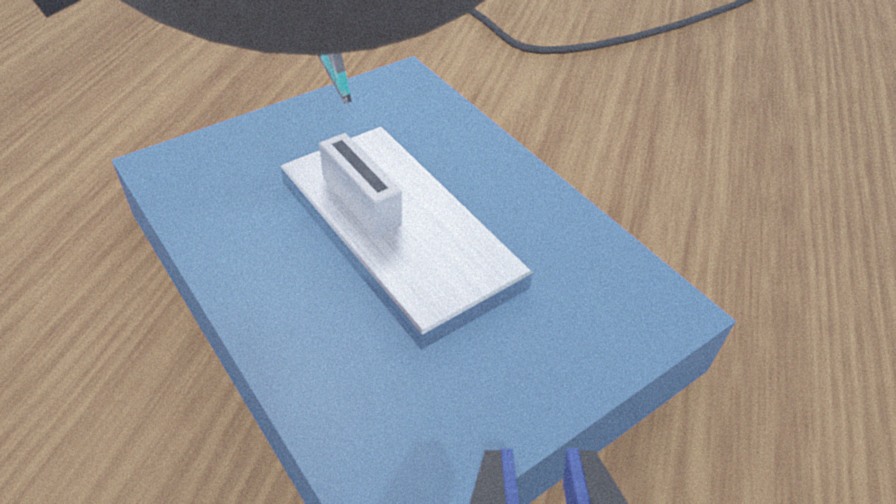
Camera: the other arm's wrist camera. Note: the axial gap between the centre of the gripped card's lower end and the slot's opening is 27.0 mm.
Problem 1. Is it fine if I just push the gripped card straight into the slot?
Not yet. Swing the gripped card's back end 5 deg right and 18 deg away from the camera, pivoting on its lower end. Turn it 8 deg counterclockwise, as seen from its back end. Shift the gripped card 6 mm right and 7 mm towards the camera. Then guide it straight in.
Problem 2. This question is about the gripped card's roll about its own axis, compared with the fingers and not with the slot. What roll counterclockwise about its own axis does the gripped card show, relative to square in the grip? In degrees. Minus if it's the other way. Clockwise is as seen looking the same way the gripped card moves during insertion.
-9
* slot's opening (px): (359,165)
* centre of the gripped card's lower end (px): (329,70)
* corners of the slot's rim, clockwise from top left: (330,143), (342,139), (389,188), (377,193)
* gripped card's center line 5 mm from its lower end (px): (326,57)
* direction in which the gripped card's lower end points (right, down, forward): [0.00, 0.41, 0.91]
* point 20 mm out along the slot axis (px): (355,107)
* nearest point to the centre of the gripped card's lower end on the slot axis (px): (354,84)
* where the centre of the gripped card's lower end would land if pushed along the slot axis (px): (336,150)
